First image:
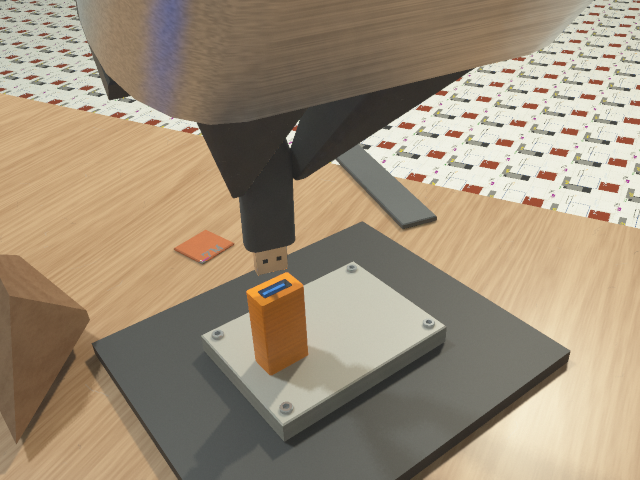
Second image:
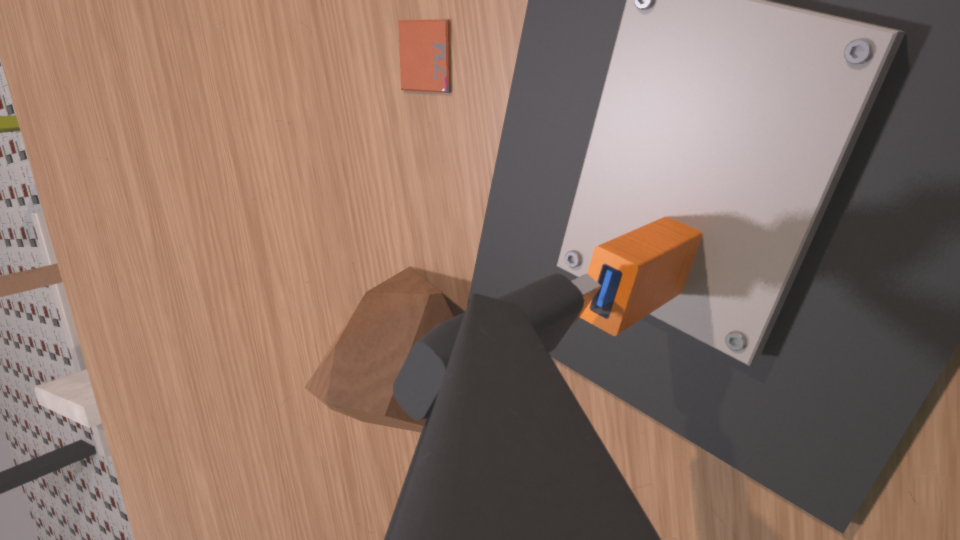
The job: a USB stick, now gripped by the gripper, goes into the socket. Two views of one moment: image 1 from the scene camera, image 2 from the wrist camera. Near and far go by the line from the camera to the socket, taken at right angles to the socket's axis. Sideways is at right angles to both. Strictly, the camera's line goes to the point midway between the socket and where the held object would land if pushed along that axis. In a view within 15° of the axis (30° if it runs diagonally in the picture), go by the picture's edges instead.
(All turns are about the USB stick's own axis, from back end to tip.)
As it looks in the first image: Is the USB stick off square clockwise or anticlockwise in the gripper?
Clockwise
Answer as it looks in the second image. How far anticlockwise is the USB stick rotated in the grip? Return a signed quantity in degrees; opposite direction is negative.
-7
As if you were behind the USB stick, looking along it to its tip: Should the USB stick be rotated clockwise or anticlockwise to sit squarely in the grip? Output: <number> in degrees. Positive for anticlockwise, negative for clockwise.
7
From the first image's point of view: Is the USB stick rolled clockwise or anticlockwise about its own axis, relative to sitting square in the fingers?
Clockwise
